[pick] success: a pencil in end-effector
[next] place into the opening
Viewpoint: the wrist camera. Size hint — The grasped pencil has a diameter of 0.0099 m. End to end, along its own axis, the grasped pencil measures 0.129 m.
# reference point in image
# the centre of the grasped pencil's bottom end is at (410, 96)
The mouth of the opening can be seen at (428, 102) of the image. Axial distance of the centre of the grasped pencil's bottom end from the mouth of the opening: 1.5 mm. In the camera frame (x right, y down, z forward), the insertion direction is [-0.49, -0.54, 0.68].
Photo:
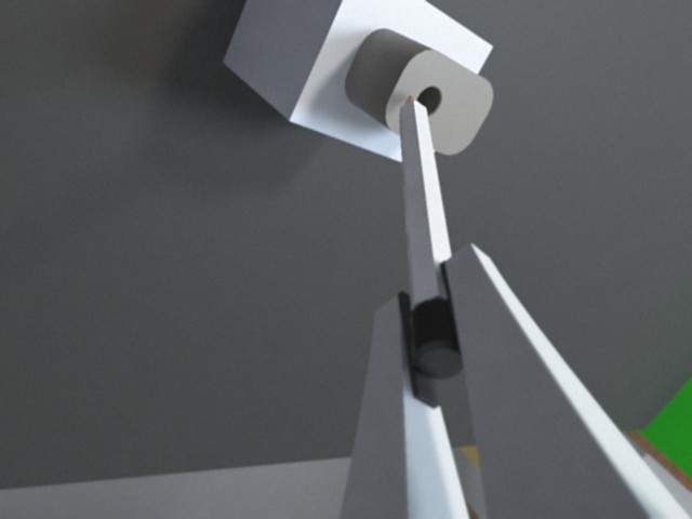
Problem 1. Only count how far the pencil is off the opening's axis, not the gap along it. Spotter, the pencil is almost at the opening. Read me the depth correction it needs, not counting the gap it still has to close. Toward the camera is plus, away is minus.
-11 mm

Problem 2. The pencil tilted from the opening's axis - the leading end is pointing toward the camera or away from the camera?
Away

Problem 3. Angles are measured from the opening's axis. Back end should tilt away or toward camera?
away

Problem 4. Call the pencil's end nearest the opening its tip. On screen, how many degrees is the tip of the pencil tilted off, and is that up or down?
16°, up

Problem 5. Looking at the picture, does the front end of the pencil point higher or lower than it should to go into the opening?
higher
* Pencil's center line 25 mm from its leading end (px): (413, 124)
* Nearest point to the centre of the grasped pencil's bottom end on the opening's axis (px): (431, 103)
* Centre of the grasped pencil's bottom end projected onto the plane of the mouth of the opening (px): (408, 95)
